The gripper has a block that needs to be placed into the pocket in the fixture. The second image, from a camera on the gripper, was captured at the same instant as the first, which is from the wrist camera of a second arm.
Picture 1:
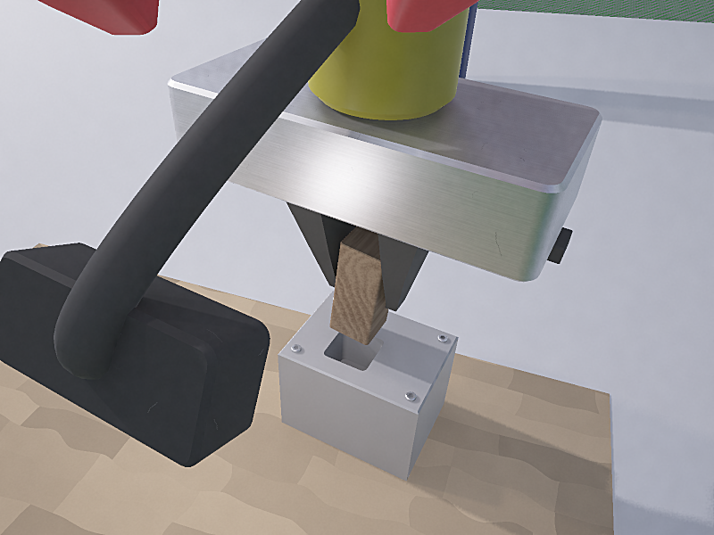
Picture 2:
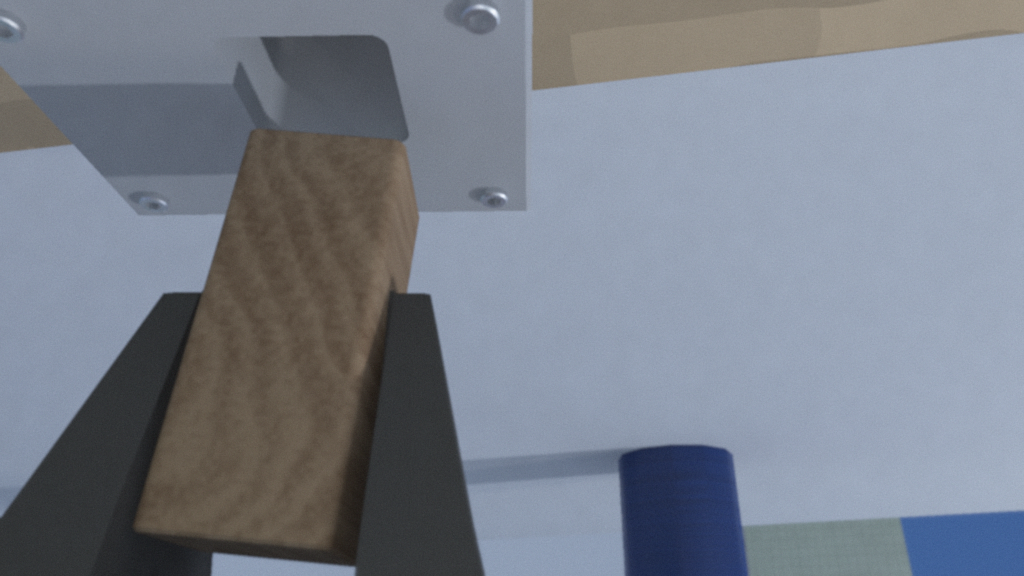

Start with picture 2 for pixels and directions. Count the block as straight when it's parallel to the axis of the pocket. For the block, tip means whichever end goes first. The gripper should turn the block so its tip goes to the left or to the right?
So the tip goes to the left.
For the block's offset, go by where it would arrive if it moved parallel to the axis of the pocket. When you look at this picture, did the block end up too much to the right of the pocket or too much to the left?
right
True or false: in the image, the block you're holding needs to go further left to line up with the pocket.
True
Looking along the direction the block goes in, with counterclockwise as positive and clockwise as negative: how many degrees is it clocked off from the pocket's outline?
-1.9°
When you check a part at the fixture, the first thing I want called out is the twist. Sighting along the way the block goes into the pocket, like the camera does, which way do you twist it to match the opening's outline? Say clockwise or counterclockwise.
counterclockwise
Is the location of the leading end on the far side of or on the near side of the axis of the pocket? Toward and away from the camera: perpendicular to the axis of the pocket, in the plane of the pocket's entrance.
far side
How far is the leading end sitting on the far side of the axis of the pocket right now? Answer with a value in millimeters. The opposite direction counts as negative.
+5.8
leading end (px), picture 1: (358, 323)
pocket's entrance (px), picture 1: (354, 347)
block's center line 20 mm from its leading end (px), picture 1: (364, 288)
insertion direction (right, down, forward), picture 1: [-0.05, 0.78, 0.62]
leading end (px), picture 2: (341, 177)
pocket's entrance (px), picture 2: (319, 95)
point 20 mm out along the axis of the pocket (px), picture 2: (299, 240)
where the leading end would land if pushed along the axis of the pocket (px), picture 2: (346, 129)
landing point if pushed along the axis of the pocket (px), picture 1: (357, 335)
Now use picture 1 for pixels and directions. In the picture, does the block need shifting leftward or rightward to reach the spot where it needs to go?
It needs shifting leftward.
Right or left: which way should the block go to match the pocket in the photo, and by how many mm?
Left, 1.1 mm
